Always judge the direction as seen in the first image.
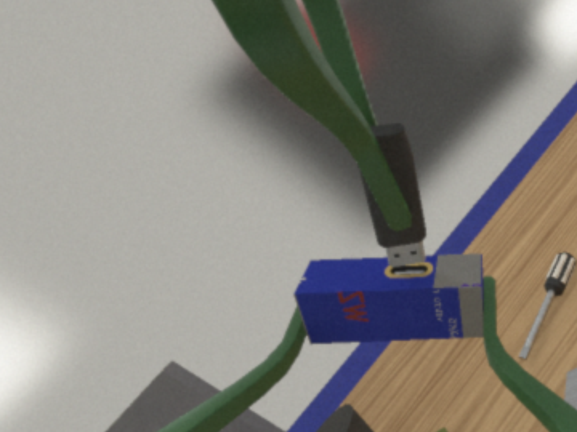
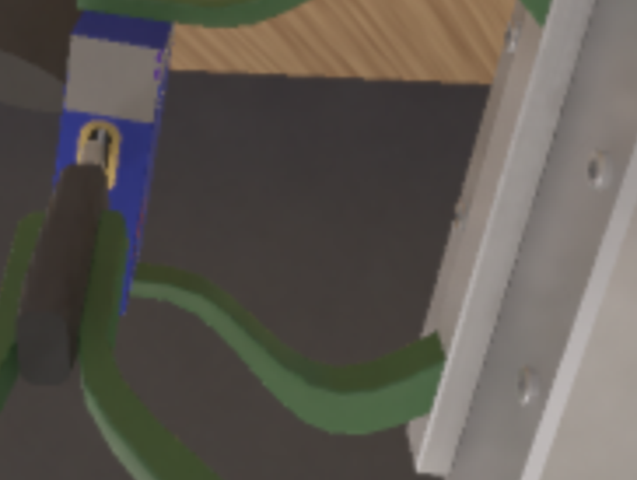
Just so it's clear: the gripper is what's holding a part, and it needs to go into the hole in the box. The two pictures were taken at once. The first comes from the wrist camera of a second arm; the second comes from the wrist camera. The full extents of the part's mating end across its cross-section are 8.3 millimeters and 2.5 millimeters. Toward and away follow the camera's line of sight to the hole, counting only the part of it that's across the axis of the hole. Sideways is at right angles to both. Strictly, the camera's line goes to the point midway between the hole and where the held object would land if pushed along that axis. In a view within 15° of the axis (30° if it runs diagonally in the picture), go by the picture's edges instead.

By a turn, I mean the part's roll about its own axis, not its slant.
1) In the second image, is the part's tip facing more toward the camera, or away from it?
away
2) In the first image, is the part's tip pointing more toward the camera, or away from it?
away
